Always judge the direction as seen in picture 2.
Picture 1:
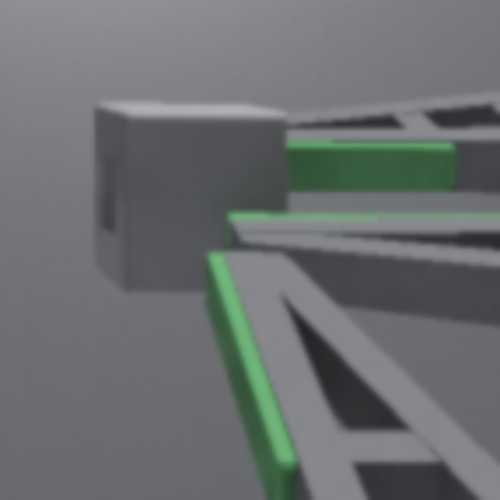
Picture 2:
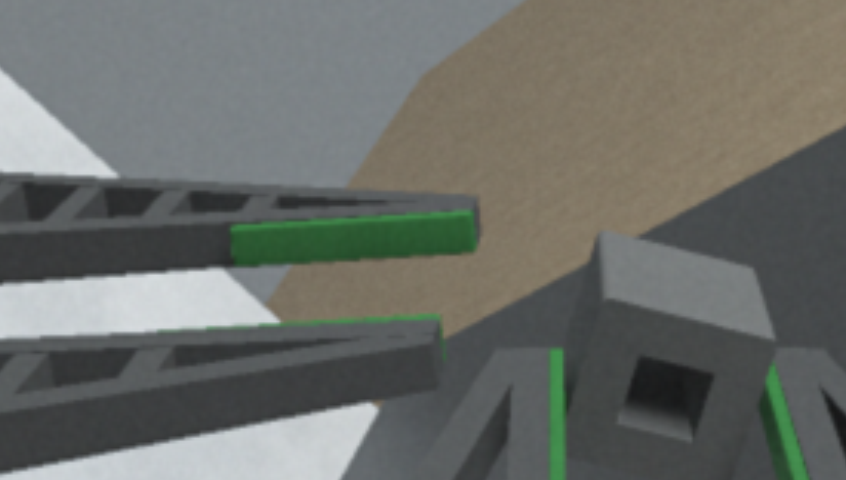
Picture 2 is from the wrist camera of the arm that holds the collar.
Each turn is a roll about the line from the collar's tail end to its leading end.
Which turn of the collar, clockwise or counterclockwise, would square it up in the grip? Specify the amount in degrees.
counterclockwise, 16 degrees
